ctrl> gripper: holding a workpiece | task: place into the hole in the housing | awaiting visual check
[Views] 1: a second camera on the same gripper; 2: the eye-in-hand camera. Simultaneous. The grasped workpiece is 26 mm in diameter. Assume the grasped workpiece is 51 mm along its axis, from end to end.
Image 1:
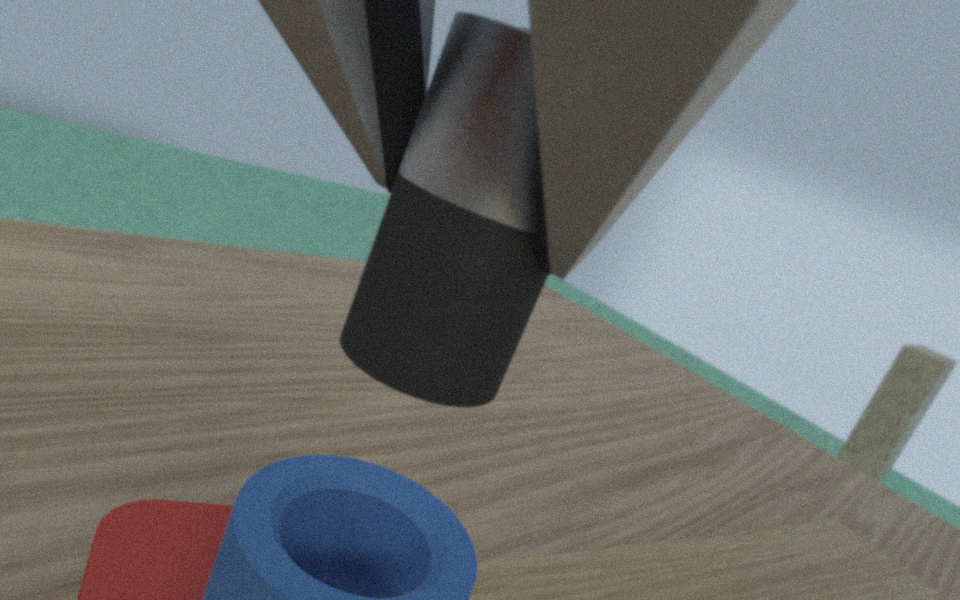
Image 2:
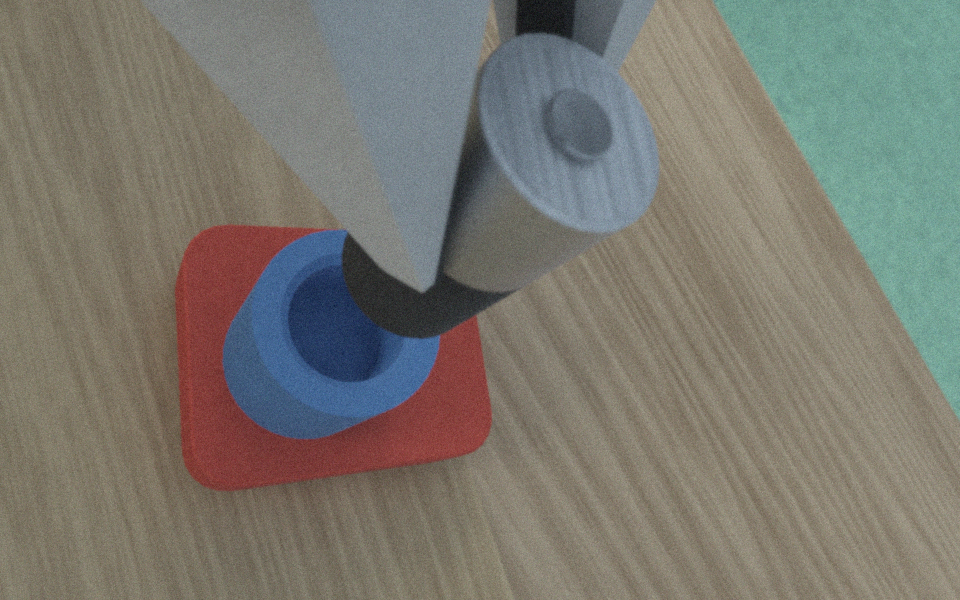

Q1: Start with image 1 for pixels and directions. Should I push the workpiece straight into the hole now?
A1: Not yet. Move the workpiece 1.1 mm right and 0.5 mm closer to the camera. Then guide it straight in.

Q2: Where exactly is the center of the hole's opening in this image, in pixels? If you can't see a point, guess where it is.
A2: (361, 528)

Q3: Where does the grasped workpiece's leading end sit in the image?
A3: (419, 364)

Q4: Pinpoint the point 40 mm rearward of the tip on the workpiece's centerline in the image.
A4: (516, 118)

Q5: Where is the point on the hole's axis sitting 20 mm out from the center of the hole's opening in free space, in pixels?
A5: (401, 427)

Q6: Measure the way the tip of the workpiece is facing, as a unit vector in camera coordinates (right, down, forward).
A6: [-0.37, 0.90, 0.25]

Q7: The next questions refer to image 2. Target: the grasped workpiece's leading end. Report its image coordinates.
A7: (411, 269)

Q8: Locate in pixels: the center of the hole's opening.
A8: (352, 319)

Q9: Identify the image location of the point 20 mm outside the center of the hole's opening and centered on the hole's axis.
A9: (385, 291)

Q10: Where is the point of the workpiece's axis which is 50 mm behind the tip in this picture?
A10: (576, 128)

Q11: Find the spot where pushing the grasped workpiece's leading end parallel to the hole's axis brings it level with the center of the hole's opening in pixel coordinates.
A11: (356, 316)

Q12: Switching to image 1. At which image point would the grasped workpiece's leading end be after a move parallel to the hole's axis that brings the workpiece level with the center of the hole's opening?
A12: (355, 524)

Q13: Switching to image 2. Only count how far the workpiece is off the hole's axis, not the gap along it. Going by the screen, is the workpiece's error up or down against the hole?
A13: The error is up on the screen.
